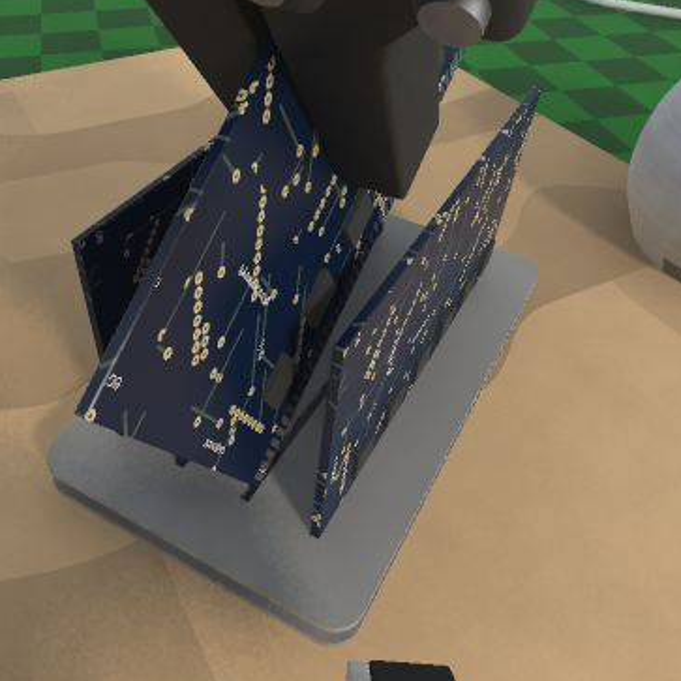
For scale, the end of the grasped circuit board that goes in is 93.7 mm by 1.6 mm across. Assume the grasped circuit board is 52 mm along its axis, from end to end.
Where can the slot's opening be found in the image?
[354, 349]
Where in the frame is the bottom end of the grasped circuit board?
[372, 238]
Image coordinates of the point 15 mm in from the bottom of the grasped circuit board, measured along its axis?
[356, 192]
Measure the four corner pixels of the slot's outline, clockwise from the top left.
[424, 248], [431, 250], [253, 494], [245, 489]
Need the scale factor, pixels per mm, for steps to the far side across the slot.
3.0
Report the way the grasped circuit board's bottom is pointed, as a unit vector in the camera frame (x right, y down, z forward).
[0.30, 0.26, 0.92]
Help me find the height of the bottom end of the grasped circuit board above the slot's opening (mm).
38.1 mm
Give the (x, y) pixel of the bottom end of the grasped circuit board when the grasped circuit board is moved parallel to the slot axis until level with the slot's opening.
[348, 387]
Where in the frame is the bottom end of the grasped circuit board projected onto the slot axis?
[377, 201]
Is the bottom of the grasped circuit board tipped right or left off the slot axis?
Right
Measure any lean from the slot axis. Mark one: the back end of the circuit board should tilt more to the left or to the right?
right
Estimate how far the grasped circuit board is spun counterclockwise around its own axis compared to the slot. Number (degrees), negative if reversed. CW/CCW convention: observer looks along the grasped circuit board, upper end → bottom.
0
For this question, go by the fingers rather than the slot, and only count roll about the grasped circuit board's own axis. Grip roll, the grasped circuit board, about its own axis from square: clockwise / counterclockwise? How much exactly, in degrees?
Counterclockwise, 1 degree
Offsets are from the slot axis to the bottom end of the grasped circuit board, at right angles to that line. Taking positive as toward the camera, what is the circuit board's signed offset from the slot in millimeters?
+12.0 mm
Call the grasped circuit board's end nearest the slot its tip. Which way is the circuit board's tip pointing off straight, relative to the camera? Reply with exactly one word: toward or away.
away
